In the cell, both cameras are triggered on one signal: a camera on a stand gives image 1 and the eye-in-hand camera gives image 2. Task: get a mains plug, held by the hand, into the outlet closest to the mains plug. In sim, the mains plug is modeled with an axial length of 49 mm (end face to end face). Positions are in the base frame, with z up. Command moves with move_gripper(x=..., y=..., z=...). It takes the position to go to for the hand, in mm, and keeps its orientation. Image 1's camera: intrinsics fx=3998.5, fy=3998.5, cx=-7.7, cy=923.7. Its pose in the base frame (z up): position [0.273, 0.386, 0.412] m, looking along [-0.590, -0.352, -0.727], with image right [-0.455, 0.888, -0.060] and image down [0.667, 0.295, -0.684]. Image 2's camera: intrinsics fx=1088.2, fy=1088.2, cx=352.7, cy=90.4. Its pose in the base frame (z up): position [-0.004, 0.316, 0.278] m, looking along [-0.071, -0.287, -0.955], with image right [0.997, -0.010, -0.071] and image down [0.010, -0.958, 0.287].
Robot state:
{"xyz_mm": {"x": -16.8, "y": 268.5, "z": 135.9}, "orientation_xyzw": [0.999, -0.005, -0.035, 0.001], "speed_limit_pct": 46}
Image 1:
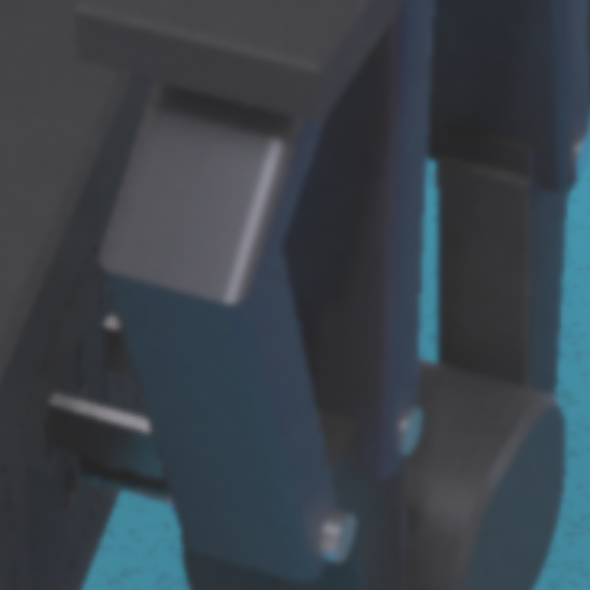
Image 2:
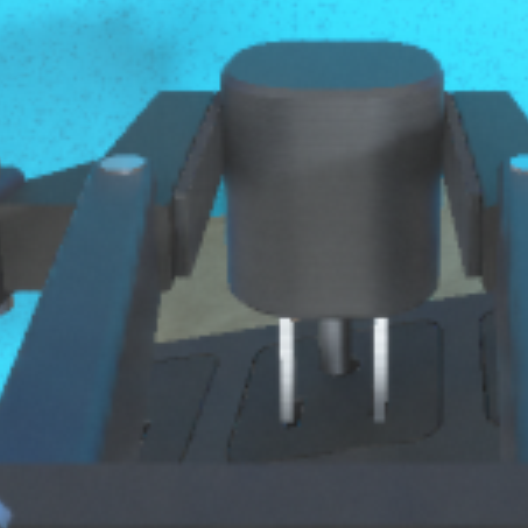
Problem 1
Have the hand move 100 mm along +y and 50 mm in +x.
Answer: move_gripper(x=33.2, y=368.5, z=135.9)
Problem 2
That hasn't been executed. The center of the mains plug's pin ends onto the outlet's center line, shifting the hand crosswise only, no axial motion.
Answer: move_gripper(x=-16.7, y=268.5, z=132.1)
